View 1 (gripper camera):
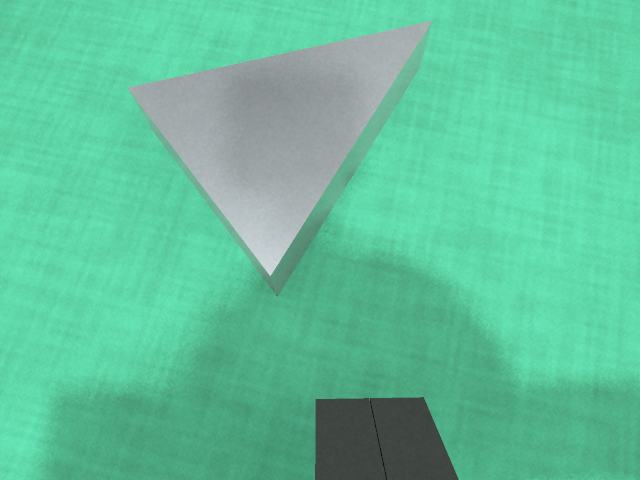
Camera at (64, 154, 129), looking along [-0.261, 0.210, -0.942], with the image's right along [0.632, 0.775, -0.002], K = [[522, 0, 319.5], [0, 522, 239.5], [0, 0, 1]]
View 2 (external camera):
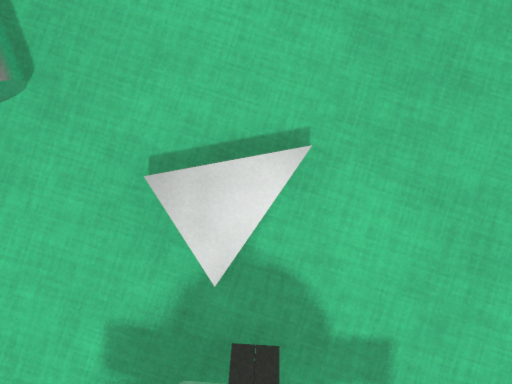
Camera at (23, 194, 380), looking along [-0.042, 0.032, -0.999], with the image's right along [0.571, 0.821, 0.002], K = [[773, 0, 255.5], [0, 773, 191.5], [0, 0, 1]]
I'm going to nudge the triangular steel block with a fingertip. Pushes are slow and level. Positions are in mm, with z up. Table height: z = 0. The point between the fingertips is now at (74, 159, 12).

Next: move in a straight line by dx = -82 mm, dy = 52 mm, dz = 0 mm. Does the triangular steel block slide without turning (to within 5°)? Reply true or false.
false

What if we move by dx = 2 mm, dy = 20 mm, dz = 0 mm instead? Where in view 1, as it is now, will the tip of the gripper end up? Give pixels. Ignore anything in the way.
(444, 393)

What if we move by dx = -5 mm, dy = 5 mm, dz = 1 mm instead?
(373, 412)

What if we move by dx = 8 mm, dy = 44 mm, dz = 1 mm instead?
(545, 344)

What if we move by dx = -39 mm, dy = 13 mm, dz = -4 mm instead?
(302, 277)
